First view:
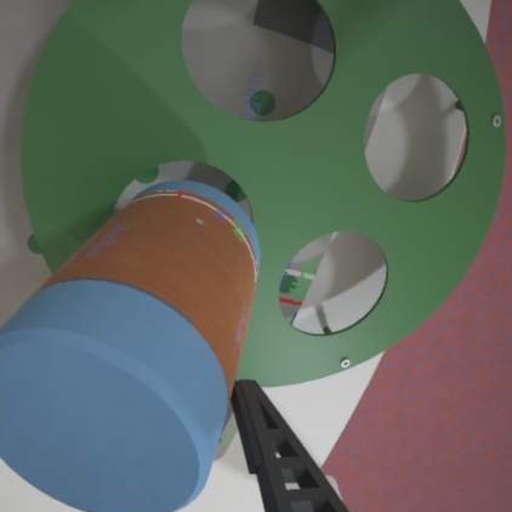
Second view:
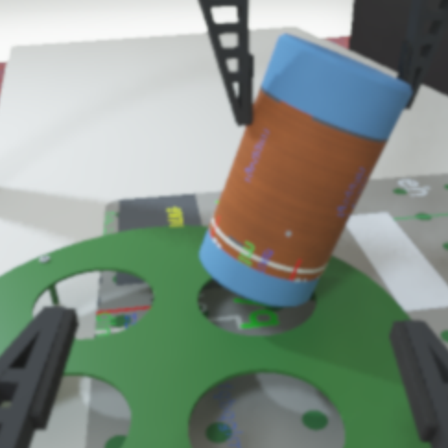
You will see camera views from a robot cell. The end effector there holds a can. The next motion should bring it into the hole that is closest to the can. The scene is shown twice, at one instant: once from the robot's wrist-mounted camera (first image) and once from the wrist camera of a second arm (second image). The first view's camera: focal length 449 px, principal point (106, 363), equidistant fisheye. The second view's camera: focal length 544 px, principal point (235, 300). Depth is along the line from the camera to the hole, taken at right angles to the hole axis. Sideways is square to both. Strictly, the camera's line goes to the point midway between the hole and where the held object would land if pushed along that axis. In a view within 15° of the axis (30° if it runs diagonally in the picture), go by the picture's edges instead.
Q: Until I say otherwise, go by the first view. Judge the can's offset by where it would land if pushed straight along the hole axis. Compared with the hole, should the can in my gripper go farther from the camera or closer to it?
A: It should go closer to the camera.
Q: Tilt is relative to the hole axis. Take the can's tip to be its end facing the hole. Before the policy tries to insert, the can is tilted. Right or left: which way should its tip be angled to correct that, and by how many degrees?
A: Left, 19.4 degrees
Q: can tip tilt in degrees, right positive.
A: 19.4
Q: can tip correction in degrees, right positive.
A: -19.4
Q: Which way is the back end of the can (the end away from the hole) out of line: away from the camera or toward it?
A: Toward it
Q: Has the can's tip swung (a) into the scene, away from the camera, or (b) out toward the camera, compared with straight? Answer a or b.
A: a
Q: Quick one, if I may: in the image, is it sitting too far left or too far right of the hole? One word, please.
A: left
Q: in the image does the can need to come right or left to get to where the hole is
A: right
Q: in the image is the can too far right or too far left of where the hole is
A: too far left
